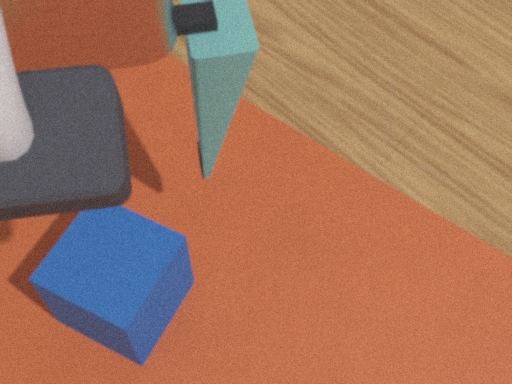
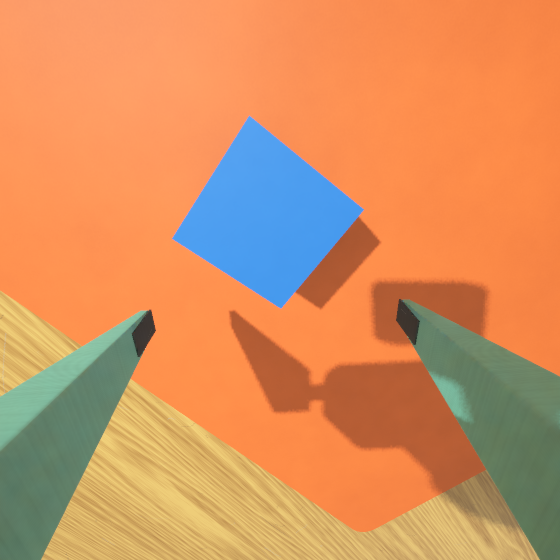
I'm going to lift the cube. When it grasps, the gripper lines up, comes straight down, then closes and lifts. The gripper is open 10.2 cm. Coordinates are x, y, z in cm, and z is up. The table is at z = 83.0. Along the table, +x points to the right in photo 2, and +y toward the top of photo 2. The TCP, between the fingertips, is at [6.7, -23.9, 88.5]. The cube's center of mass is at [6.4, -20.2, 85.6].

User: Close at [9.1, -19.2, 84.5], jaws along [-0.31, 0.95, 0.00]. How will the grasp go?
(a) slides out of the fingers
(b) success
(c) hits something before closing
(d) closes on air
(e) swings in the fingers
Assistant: a
